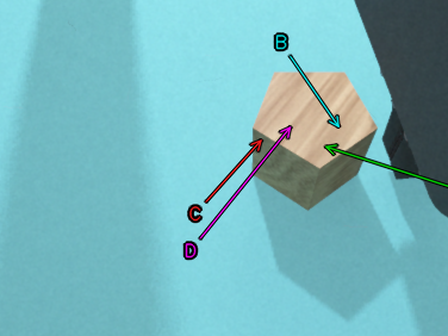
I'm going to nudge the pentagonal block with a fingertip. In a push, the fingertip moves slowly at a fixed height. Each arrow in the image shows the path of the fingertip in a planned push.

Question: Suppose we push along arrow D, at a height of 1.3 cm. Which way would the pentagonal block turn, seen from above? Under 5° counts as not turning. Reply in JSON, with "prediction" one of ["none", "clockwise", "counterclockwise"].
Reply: {"prediction": "clockwise"}
